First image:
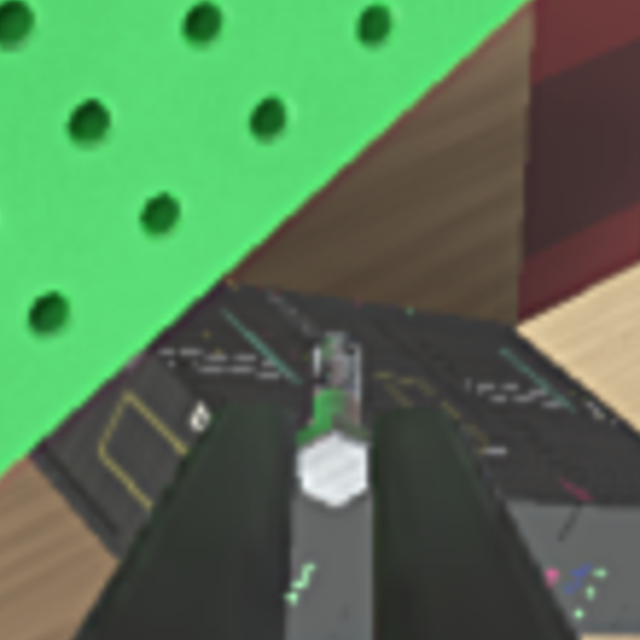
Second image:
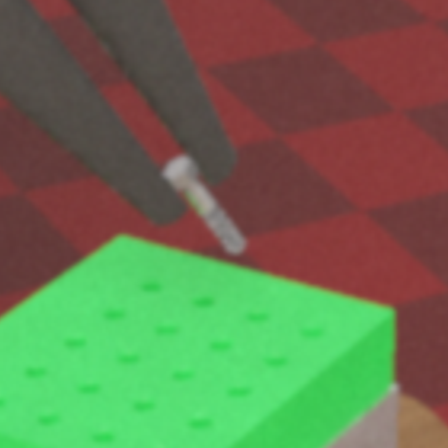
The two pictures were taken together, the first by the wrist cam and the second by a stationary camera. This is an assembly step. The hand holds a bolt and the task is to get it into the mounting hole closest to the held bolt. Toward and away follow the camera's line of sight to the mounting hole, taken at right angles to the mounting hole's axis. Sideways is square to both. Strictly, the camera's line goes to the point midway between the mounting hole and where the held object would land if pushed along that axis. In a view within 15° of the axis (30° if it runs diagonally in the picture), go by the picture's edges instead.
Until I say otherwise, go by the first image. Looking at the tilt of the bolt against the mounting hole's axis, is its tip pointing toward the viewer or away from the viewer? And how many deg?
27.5 degrees away
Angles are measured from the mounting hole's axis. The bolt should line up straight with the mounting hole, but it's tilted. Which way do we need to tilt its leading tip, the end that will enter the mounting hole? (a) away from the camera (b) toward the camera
b
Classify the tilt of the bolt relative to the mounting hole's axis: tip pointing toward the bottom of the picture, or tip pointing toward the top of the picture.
Up
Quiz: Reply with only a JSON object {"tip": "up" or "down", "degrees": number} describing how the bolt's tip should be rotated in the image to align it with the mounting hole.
{"tip": "down", "degrees": 18.4}
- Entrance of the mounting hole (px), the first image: (163, 216)
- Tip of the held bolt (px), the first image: (336, 351)
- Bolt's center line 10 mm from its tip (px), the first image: (335, 413)
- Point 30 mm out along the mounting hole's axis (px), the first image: (363, 387)
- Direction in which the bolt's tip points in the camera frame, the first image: [0.00, -0.32, 0.95]
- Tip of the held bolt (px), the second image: (237, 247)
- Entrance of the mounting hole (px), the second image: (238, 390)
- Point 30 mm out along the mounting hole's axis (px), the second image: (237, 225)
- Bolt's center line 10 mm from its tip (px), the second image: (204, 203)
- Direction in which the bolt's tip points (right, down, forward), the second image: [0.57, 0.60, 0.56]
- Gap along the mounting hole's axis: 25.8 mm
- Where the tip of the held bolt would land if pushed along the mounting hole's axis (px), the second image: (239, 388)
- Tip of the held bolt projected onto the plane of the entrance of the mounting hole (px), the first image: (167, 208)
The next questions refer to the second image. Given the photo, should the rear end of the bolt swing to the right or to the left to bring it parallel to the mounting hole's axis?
Right
